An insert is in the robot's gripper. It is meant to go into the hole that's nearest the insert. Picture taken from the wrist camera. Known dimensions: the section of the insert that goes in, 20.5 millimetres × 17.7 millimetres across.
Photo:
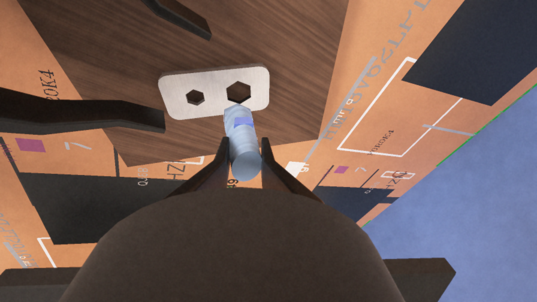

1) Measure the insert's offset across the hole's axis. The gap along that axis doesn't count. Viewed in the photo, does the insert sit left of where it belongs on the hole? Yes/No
Yes
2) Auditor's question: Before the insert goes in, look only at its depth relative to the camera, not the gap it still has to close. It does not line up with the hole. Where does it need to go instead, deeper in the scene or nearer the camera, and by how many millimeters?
Deeper in the scene, 2 mm
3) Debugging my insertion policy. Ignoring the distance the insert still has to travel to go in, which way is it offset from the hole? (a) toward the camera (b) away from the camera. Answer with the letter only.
a
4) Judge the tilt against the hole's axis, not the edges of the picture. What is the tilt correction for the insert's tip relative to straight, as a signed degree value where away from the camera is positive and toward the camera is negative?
+4°
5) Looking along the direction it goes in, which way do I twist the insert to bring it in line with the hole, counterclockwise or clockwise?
Twist it 8° counterclockwise.
